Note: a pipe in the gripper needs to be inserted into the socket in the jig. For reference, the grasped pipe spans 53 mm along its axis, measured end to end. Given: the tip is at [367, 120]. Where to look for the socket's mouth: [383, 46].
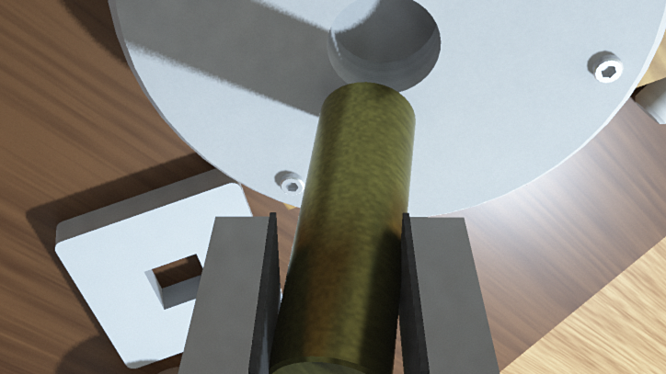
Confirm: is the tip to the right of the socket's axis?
No
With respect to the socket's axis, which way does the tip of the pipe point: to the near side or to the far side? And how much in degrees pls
5.8 deg to the near side
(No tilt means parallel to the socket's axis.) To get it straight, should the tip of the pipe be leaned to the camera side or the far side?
Lean it 5.8° to the far side.
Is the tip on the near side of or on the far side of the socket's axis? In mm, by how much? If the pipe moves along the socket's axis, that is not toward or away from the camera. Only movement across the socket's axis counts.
10.5 mm to the far side
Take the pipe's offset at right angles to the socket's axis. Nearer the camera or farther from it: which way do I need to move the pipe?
Nearer the camera.
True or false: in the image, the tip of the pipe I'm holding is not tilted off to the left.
True
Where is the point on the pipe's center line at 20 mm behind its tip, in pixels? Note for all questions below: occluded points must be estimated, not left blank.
[354, 205]
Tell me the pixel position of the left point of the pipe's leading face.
[320, 116]
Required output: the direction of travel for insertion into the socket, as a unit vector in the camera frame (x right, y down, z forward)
[0.06, -0.72, 0.69]
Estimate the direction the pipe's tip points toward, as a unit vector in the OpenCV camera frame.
[0.13, -0.78, 0.61]
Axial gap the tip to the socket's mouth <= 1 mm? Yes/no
No
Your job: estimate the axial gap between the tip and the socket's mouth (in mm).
6.4
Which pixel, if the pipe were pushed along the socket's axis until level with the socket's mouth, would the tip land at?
[368, 98]
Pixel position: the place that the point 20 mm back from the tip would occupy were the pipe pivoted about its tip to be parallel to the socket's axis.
[365, 197]
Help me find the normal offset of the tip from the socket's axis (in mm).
10.8
